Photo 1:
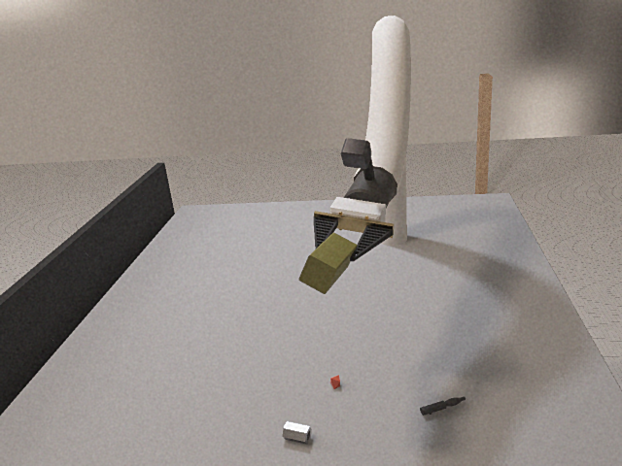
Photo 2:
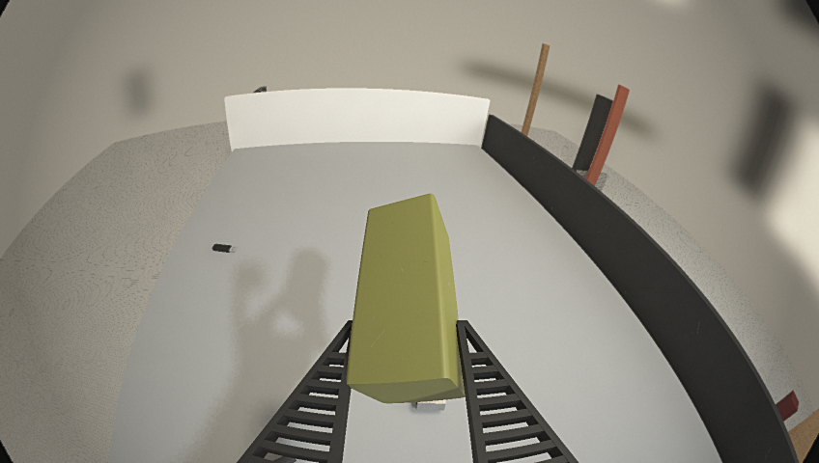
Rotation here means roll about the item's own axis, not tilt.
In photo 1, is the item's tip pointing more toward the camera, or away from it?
toward

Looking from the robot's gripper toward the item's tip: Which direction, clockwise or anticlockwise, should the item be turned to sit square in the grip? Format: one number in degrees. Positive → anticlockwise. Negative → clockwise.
-19

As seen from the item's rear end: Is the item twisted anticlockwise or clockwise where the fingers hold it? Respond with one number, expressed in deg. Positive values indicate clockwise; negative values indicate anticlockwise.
-19

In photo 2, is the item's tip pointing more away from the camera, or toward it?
away

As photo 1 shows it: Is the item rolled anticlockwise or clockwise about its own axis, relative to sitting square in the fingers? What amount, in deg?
clockwise, 19°

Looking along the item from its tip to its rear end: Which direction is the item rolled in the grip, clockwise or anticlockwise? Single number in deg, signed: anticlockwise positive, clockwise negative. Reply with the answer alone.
-19
